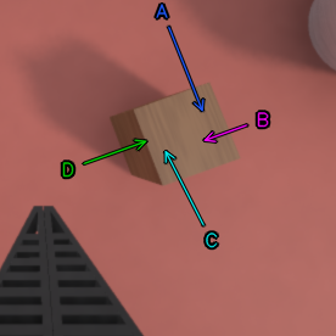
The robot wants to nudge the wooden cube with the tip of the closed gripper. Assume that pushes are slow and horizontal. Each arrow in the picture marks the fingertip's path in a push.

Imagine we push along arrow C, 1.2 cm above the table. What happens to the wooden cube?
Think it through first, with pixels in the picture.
The push goes from (203, 225) to (165, 151).
In the picture, it goes mostly up.
The center of mass is at (165, 134). Projected to the push's height, it's at (157, 135).
The push's line passes through the center of mass.
Pushing up, through the center of mass, slides it with almost no turn.
Answer: It slides along with almost no turn.
